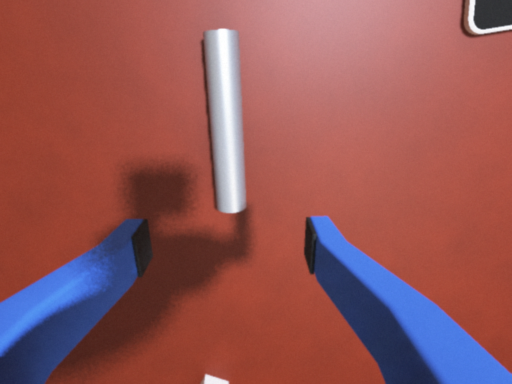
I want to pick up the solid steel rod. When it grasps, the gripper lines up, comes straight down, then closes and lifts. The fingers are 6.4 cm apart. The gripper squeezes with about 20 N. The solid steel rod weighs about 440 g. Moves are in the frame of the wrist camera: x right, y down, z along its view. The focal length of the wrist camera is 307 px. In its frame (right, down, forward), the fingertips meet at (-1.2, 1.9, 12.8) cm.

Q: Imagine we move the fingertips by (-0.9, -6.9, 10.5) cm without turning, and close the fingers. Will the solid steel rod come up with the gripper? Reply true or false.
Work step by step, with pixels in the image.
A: Open fingertips: (187, 125) and (271, 124)
Their height above the table: 0.5 cm
Way in: clear.
The fingers overlap it by 1.9 cm from their tips.
Width at the pads: 2.3 cm
Once gripped, the pads press on it head-on.
Weight: about 440 g
Center of mass: (226, 128), 0.1 cm horizontally from the middle of where it's gripped
The pads can hold that.
Answer: true
